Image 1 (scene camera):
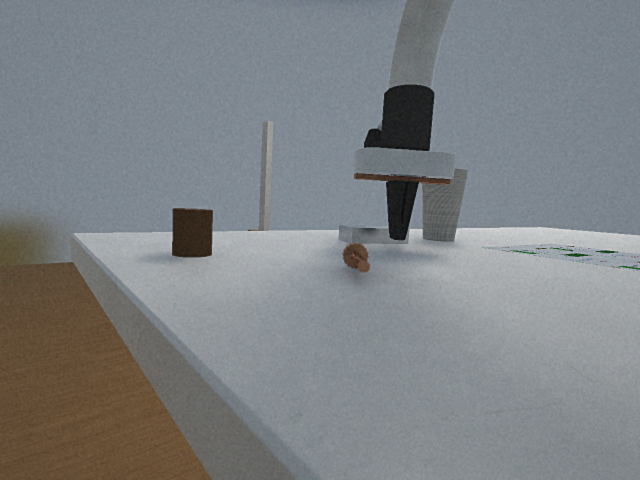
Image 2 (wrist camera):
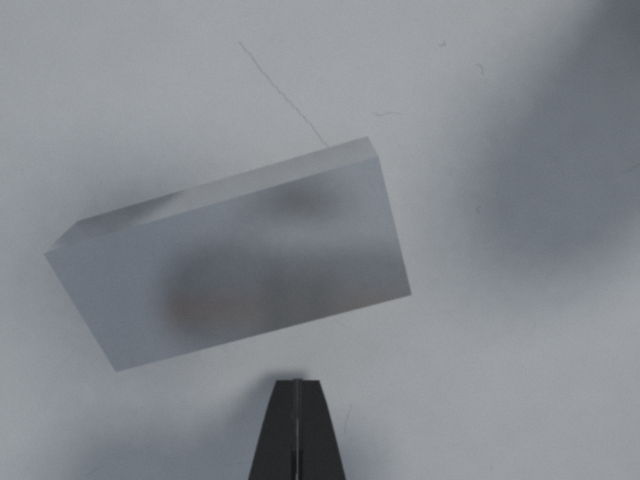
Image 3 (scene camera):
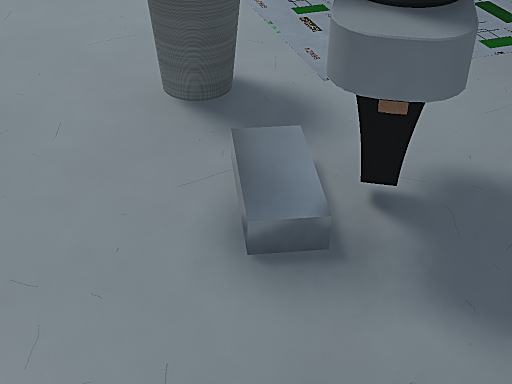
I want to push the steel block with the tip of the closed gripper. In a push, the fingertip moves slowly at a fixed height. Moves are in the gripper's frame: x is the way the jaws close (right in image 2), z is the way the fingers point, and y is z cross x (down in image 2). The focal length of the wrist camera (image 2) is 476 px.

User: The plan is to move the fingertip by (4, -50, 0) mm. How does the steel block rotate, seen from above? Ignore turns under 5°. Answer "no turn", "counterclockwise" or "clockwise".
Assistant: counterclockwise

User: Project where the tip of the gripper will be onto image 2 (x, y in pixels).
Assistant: (314, 257)

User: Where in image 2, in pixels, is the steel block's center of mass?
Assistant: (238, 256)

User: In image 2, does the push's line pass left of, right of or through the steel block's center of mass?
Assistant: Right of it

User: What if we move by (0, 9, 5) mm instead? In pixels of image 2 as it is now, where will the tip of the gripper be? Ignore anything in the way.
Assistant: (297, 408)

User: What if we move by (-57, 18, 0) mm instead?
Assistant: (120, 442)
